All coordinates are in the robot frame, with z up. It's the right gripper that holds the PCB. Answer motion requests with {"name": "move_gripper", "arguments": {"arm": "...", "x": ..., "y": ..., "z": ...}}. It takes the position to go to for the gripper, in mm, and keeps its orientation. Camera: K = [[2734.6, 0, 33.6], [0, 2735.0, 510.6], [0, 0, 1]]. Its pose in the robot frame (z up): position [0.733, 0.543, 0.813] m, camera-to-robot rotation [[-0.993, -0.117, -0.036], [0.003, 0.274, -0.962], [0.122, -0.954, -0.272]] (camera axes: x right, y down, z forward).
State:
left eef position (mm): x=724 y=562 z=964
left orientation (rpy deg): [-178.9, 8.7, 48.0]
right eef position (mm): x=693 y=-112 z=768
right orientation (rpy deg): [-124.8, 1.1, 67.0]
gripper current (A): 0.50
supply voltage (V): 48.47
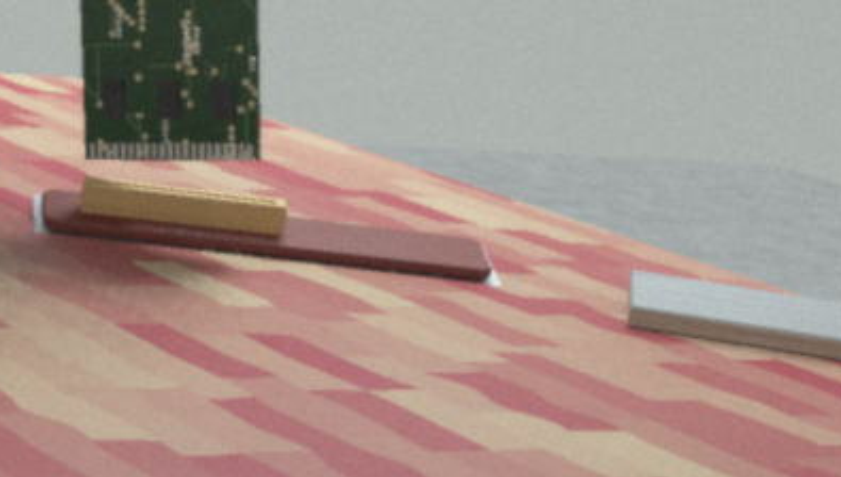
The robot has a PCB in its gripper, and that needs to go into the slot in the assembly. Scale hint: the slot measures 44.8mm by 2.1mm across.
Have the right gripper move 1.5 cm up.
{"name": "move_gripper", "arguments": {"arm": "right", "x": 693, "y": -112, "z": 783}}
